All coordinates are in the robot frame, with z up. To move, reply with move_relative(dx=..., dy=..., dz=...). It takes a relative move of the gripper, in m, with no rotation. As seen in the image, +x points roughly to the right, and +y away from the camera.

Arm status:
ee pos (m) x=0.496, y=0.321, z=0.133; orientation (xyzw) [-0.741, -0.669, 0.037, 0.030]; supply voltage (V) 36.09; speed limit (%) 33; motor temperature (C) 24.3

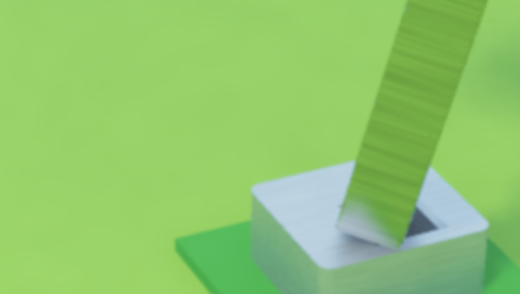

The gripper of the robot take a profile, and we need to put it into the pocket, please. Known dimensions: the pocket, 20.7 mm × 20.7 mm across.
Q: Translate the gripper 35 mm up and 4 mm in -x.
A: move_relative(dx=-0.004, dy=0.000, dz=0.035)
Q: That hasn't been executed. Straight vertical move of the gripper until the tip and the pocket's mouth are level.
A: move_relative(dx=0.000, dy=0.000, dz=-0.003)
